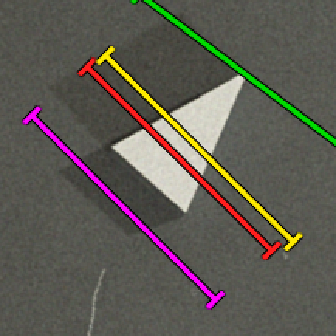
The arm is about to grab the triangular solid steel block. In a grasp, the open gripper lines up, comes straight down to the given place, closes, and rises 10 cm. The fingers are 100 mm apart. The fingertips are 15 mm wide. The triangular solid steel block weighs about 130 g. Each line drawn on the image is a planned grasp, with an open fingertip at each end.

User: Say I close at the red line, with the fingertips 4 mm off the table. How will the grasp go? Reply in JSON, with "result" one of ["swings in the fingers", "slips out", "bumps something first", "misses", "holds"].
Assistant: {"result": "holds"}
